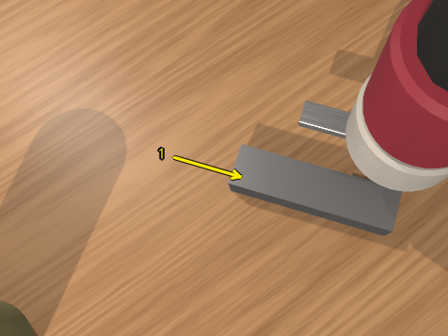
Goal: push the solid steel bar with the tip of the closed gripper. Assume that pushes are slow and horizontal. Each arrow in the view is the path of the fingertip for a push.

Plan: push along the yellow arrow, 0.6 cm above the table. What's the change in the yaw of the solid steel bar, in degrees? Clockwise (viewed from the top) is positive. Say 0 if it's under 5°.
0
